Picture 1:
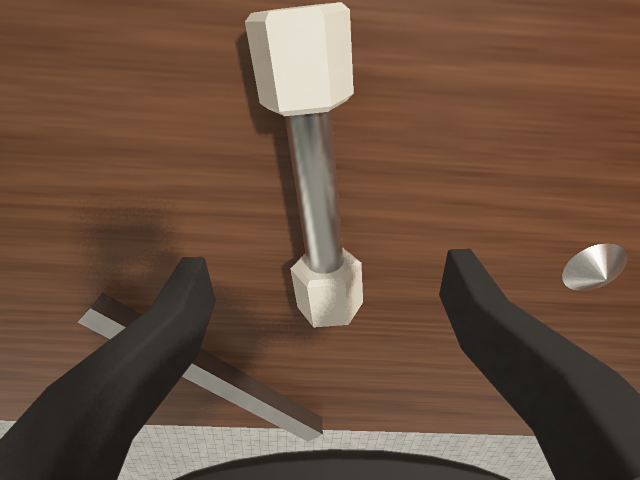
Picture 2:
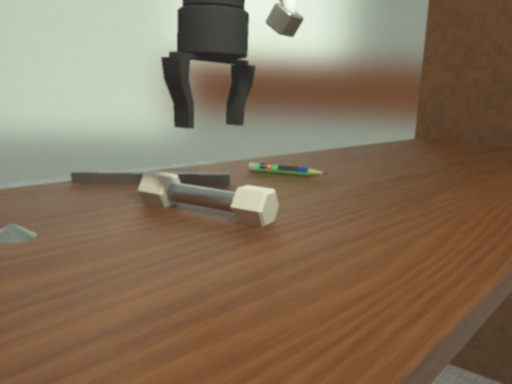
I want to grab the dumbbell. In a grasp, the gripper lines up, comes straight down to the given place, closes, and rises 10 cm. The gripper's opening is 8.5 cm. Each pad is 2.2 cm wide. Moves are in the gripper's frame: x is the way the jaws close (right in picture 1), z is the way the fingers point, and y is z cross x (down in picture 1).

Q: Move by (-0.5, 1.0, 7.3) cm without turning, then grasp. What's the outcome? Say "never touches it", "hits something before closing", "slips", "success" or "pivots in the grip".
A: never touches it

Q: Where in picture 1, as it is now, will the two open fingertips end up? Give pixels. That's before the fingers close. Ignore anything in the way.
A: (238, 208) and (393, 203)
